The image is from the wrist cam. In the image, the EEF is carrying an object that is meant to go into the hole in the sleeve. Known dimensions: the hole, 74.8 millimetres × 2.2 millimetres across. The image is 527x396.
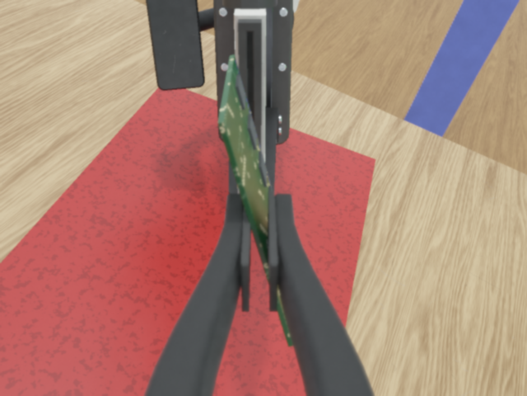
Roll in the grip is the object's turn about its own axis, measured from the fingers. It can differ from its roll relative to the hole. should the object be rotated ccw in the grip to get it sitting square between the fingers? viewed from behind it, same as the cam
no
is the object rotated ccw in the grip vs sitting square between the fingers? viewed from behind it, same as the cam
yes
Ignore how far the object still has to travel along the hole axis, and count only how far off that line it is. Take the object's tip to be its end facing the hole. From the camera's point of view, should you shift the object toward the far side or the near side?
The near side
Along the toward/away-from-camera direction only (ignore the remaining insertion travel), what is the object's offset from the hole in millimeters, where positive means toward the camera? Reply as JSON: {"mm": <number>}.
{"mm": -2}
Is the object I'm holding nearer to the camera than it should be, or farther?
It's farther than it should be.
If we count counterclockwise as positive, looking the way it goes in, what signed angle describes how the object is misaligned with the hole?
15°
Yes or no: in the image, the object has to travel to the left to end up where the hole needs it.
Yes
